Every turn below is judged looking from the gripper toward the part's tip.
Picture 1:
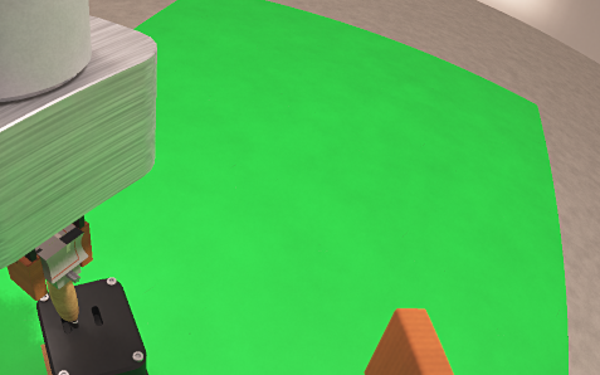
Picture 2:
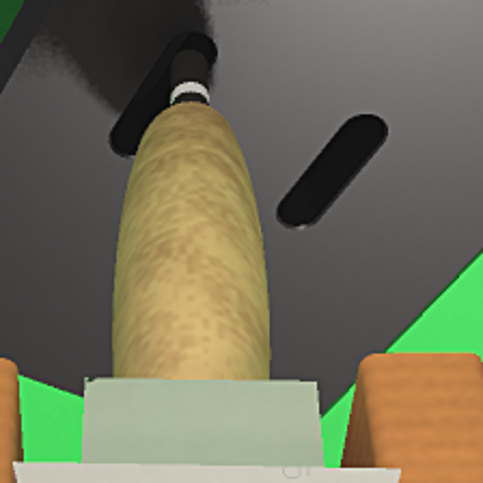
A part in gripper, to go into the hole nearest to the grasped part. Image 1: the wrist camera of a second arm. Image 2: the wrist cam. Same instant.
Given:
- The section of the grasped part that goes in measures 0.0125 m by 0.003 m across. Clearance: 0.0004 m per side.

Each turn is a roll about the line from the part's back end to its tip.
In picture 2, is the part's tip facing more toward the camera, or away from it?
away
